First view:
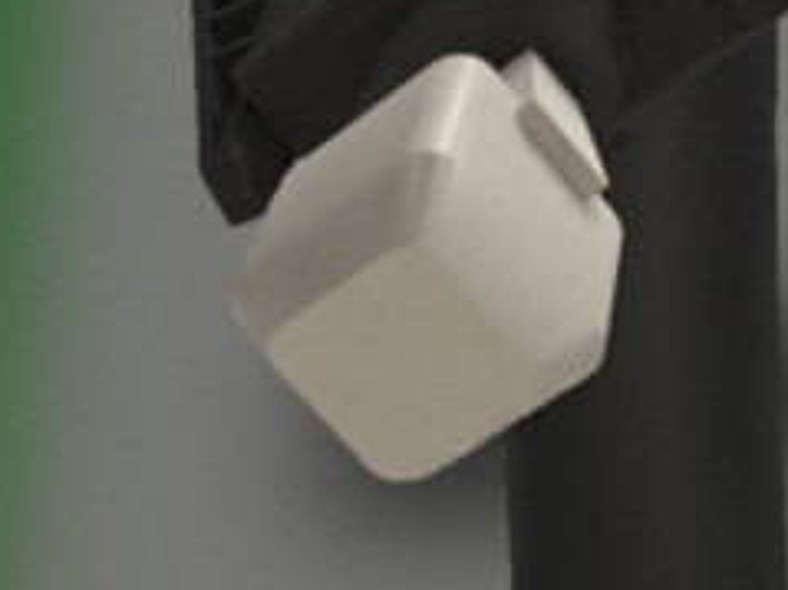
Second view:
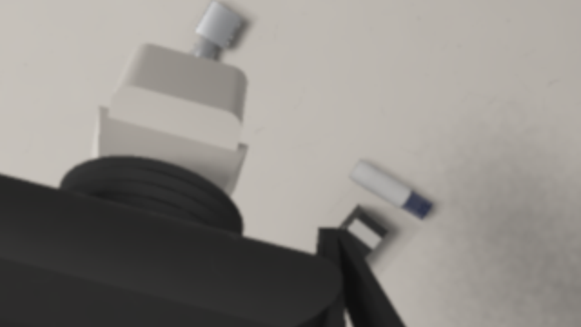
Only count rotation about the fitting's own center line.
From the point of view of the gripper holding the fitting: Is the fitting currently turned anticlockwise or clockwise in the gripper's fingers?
Clockwise

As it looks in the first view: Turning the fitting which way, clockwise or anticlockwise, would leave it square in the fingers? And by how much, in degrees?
Clockwise, 14°

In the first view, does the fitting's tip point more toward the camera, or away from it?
Toward

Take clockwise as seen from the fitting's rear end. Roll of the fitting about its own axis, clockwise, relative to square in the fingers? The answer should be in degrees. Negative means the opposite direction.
14
